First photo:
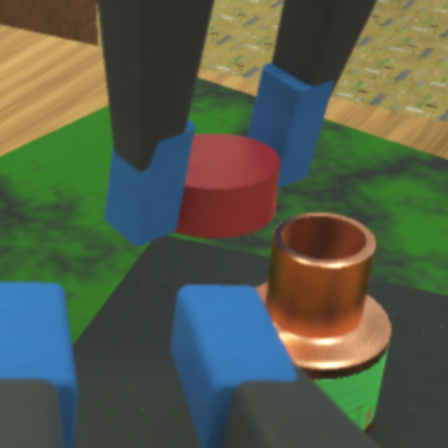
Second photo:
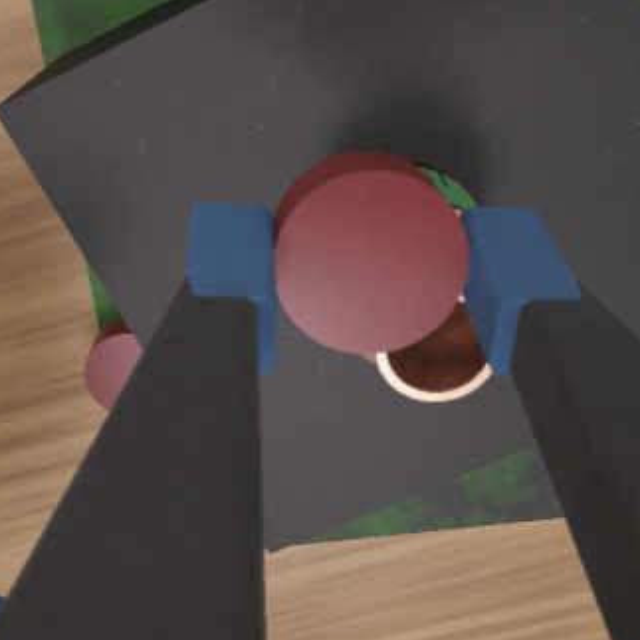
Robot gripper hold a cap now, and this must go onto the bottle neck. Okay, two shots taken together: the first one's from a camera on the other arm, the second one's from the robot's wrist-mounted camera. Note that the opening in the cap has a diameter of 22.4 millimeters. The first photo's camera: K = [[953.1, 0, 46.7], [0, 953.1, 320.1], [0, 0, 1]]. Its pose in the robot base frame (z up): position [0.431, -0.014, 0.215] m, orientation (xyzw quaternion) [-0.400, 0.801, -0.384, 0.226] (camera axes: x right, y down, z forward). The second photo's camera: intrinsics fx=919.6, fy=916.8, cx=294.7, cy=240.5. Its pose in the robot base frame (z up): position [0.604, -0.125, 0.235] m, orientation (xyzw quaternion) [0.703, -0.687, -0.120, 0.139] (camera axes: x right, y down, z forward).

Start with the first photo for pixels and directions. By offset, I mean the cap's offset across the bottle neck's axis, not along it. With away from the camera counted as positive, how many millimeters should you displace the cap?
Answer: -2.6 mm

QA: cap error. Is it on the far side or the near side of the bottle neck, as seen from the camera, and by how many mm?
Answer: Far side, 2.6 mm

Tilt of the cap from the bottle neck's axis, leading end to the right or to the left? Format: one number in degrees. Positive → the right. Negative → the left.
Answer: 0.4

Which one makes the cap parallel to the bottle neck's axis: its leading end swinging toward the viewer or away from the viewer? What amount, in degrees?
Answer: 2.8° away

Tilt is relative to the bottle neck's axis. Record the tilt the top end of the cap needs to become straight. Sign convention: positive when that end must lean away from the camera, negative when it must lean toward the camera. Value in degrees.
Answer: -2.8°
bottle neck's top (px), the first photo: (323, 237)
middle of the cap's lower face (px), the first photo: (211, 208)
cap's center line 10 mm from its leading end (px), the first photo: (213, 164)
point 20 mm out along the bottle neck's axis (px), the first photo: (336, 149)
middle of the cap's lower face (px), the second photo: (361, 238)
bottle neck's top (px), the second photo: (438, 346)
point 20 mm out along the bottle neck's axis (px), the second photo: (463, 414)
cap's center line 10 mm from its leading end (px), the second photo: (370, 262)
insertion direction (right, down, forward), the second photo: [-0.02, -0.36, 0.93]
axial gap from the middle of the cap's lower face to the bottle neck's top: 3.5 mm
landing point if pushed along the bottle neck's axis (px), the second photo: (359, 230)
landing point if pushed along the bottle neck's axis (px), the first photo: (210, 222)
